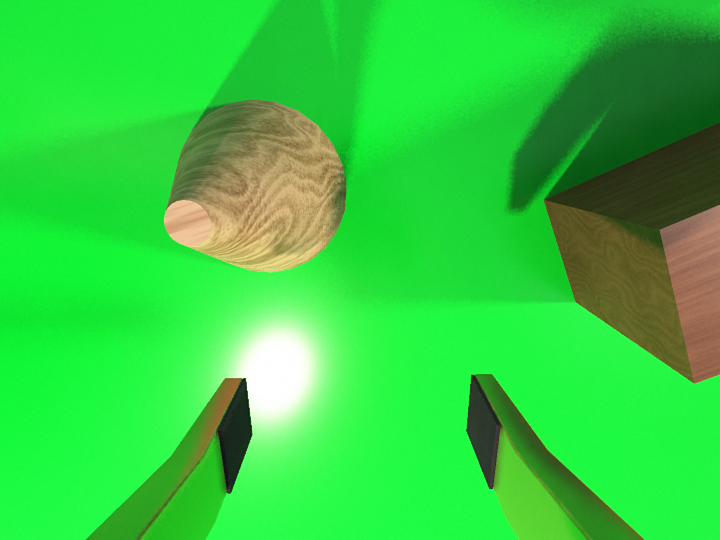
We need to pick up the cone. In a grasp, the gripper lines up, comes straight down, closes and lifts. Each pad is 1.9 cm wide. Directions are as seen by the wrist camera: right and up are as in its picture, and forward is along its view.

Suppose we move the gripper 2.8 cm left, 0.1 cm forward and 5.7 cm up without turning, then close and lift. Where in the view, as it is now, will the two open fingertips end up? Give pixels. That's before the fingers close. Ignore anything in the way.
(155, 209) and (371, 207)

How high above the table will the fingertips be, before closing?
4.9 cm

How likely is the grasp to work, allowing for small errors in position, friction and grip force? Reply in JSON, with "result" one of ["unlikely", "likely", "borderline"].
{"result": "likely"}

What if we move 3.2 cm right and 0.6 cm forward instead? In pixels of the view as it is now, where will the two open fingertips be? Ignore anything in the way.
(362, 399) and (569, 396)

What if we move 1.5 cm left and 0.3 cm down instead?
(197, 416) and (415, 412)
